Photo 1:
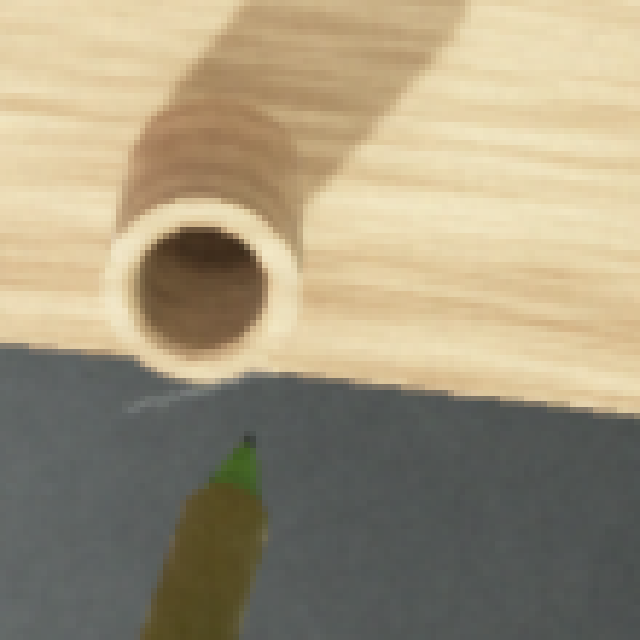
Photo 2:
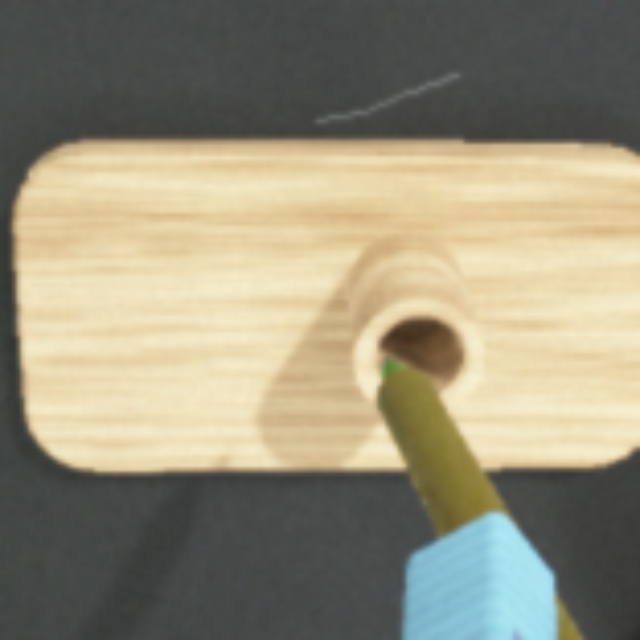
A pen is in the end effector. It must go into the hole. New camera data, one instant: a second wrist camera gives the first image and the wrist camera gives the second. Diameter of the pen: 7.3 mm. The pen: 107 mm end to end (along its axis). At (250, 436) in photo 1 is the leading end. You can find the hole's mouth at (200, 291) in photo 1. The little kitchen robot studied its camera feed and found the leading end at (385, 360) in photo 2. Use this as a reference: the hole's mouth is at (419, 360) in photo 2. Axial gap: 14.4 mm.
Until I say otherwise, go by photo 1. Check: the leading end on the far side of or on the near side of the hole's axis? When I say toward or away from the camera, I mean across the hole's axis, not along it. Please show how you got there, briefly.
Photo 1: leading end at (250, 436), hole at (200, 291)
Photo 2: leading end at (385, 360), hole at (419, 360)
Let g be the gap along the axis, d the offset away from photo 1's camera, and s the offset to the right in photo 1
s ≈ 5.6 mm
In photo 1 it looks 11.7 mm out along the axis: 0.41 g + 0.91 d - 0.03 s = 11.7
In photo 2 it looks -0.9 mm out along the axis: 0.41 g - 0.89 d - 0.18 s = -0.9
Solving: g = 14.4 mm, d = 6.5 mm
Answer: Far side
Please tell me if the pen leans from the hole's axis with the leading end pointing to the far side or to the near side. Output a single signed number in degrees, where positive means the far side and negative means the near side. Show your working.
If it were straight, the pen would be seen about 28° from end-on
It's seen about 32° from end-on
Its back end leans 32 - 28 = 4° to the far side, so its leading end points to the near side
Answer: -4
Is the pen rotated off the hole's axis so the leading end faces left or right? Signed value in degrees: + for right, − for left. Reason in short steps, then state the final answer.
Leading end at (250, 436)
20 mm back along its center line: (211, 566)
If it were straight, that would be at (241, 553)
The difference has a component of 28.8 px left
At about 12.73 px/mm, that's 28.8 / 12.73 = 2.3 mm
Its back end leans asin(2.3 / 20) = 7° that way, so its leading end points right
Answer: 7
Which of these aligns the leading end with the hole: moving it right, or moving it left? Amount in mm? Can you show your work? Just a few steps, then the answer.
Leading end at (250, 436), hole at (200, 291)
Gap along the axis ≈ 14.4 mm
Pushed straight in, it lands at (256, 363)
Its miss has a component of 62.2 px right
Scale that way ≈ 11.08 px/mm
Offset = 62.2 / 11.08 = 5.6 mm
Answer: Left, 5.6 mm
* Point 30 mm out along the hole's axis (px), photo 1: (180, 446)
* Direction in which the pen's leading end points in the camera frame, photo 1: [0.24, -0.60, 0.76]
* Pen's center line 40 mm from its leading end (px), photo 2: (452, 484)
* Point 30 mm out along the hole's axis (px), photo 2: (439, 461)
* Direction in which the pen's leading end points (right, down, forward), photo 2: [-0.23, -0.34, 0.91]
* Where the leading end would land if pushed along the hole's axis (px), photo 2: (379, 317)
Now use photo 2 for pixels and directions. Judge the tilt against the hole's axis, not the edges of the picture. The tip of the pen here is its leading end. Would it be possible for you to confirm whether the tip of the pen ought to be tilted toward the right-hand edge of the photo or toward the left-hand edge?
It ought to be tilted toward the right-hand edge.
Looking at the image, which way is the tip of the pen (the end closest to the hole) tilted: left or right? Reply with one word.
left
